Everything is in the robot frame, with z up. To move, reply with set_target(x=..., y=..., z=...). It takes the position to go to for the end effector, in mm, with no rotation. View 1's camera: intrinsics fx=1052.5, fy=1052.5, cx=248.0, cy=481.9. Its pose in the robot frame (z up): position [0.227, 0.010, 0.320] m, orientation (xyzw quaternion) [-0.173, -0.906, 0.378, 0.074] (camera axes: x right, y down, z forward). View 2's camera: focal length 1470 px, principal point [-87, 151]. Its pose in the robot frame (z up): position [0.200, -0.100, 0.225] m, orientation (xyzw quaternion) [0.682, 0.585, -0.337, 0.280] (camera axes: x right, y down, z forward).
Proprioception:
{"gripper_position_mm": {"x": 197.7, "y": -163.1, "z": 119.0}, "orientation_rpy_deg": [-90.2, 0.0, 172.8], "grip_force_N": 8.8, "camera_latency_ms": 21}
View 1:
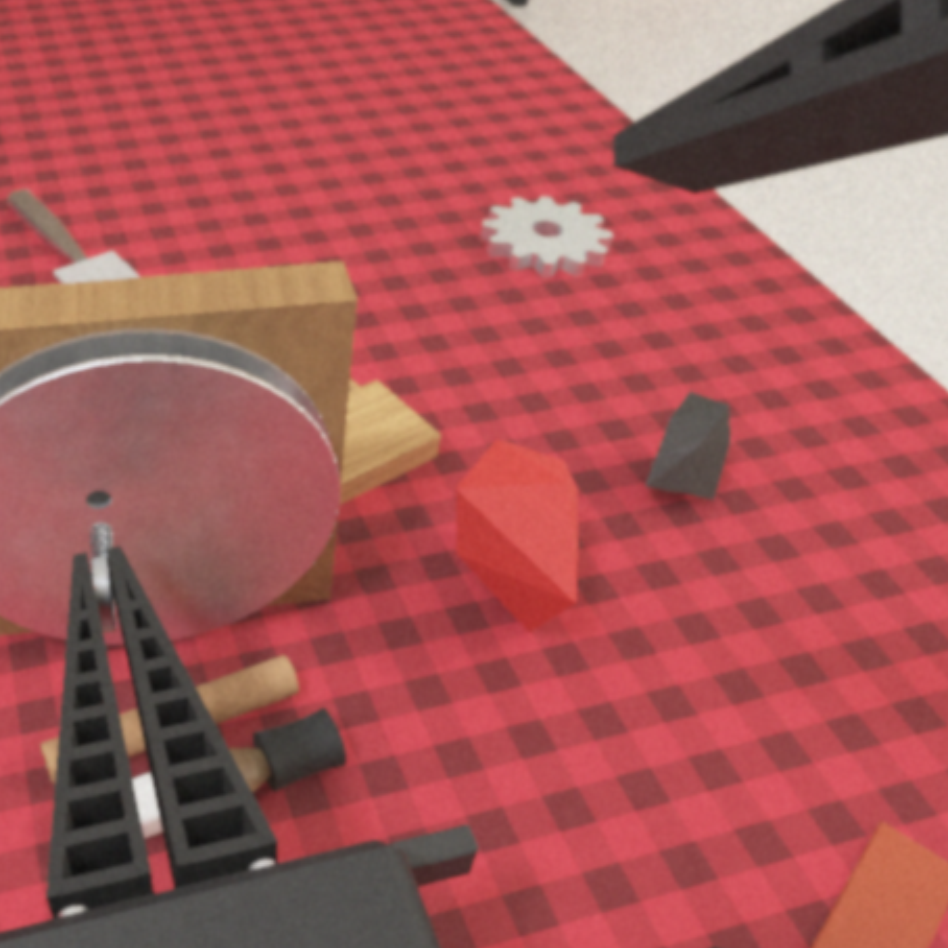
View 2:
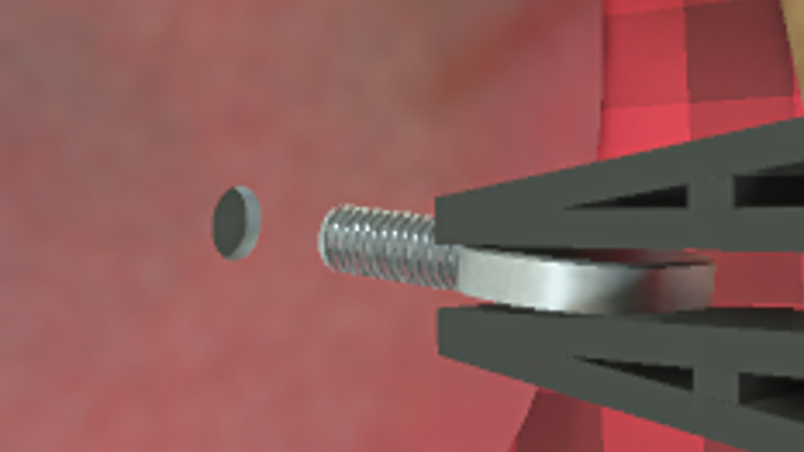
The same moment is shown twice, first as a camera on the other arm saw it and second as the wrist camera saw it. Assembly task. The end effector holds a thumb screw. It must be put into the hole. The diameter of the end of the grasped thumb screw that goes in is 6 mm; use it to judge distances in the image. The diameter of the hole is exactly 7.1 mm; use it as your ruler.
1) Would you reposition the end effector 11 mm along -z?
set_target(x=197.7, y=-163.1, z=108.0)
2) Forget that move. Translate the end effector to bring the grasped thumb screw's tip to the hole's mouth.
set_target(x=195.1, y=-174.0, z=119.0)
